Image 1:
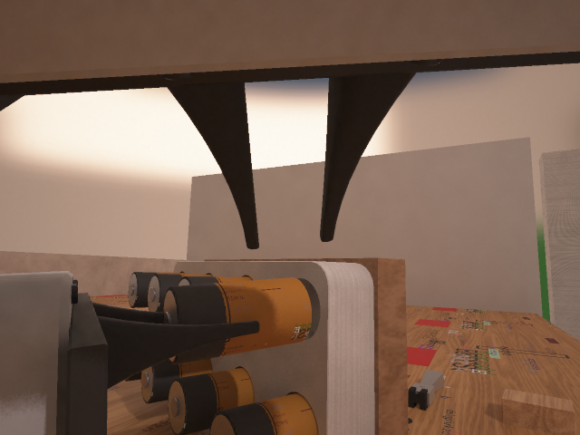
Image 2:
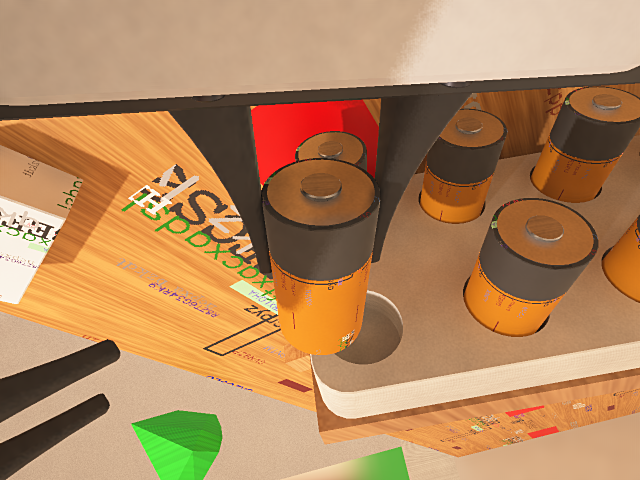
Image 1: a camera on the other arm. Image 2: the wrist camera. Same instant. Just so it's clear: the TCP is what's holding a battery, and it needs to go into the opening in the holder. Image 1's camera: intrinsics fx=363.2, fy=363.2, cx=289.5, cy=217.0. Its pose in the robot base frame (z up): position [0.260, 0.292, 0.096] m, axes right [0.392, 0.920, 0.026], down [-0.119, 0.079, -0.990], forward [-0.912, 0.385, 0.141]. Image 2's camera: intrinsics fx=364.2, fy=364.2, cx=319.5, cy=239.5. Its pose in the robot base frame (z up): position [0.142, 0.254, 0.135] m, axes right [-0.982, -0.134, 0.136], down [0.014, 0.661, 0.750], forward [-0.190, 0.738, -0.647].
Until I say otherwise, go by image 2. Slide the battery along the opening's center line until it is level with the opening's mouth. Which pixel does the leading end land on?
[324, 336]

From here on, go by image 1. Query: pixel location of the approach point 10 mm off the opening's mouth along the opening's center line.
[282, 309]

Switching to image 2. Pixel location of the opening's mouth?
[361, 324]

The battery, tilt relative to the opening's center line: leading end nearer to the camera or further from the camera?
nearer

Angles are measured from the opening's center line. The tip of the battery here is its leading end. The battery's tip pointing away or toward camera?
toward

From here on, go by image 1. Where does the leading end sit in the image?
[295, 309]

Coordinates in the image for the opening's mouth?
[300, 308]

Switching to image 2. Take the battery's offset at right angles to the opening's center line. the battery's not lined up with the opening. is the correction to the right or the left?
to the right

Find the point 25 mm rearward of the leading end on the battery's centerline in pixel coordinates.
[320, 265]

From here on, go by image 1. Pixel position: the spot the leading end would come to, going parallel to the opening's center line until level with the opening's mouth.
[319, 307]

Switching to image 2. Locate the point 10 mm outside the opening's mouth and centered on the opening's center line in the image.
[361, 310]

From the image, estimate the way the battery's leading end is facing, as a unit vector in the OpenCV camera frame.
[0.00, 0.71, 0.71]

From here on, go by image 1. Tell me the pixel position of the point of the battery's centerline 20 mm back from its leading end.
[250, 314]

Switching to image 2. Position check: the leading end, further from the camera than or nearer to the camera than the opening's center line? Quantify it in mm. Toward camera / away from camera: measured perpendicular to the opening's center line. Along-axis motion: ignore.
nearer, 3 mm

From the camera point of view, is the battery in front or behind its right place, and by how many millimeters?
In front, 3 mm

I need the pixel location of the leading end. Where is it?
[320, 317]
